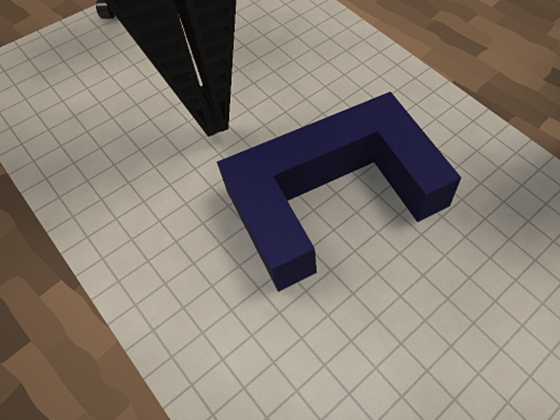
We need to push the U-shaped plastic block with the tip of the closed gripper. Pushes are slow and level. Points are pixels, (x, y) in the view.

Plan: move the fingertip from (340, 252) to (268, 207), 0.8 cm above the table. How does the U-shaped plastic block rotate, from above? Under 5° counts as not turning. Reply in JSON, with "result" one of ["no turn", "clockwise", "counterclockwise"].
{"result": "clockwise"}
